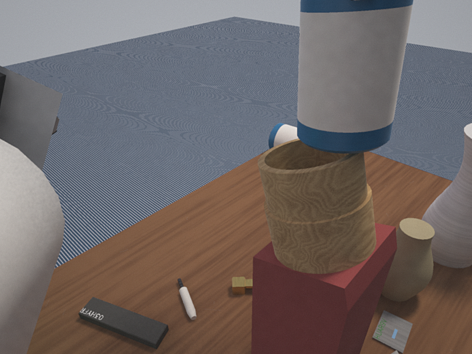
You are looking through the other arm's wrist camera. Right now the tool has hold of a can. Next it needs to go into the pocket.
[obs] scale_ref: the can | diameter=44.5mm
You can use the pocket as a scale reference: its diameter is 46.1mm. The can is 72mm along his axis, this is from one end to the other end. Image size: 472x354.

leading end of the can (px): (341, 137)
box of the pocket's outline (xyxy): [264, 136, 354, 169]
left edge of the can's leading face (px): (300, 137)
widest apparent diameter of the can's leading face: 84 px
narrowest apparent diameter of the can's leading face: 29 px
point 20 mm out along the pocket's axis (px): (301, 114)
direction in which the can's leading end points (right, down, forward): [0.07, 0.86, 0.50]
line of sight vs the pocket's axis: 71°
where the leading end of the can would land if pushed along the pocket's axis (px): (342, 145)
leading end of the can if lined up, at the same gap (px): (306, 143)

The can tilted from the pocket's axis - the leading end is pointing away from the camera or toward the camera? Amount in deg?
away, 4°

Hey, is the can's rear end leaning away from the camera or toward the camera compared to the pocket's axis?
toward

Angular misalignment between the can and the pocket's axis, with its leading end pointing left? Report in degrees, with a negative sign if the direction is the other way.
+11
